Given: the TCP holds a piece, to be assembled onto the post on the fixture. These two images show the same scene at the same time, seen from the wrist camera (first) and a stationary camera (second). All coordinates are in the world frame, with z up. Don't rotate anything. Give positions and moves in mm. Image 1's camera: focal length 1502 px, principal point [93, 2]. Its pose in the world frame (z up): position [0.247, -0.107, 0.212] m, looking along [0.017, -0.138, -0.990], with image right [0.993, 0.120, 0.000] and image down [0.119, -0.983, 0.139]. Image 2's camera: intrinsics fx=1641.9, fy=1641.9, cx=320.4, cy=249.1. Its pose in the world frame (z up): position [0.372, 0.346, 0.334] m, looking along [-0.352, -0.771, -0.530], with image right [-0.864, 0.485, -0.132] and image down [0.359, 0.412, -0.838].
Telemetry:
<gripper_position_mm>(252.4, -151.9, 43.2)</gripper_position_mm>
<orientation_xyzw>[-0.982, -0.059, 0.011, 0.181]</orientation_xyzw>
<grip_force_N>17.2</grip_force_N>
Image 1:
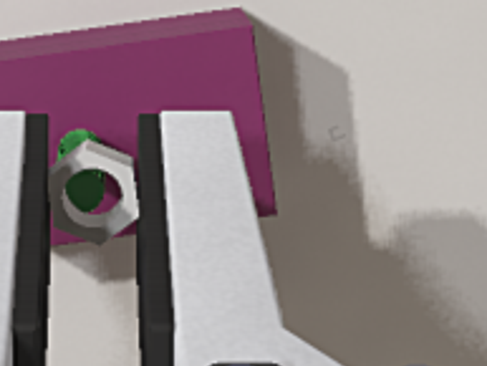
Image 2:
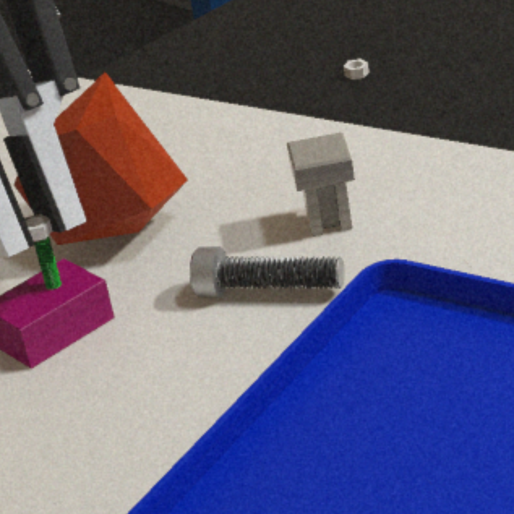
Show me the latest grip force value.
17.2 N

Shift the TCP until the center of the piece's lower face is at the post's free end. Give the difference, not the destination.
(-1.6, -1.8, -3.7)
